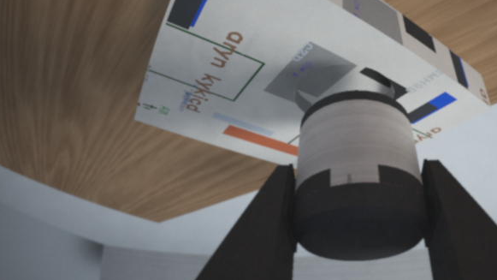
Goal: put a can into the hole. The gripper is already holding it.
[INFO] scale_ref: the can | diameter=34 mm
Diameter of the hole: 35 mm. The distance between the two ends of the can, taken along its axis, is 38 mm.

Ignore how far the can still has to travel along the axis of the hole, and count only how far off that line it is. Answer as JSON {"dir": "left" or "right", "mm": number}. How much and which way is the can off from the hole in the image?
{"dir": "right", "mm": 3.4}
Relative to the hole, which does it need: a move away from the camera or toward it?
away
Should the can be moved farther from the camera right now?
Yes
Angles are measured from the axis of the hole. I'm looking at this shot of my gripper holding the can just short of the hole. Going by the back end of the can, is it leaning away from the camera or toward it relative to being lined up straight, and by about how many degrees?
Toward the camera, 10°
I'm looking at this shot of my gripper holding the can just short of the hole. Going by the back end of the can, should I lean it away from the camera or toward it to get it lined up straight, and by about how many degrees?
Away from the camera, 10°
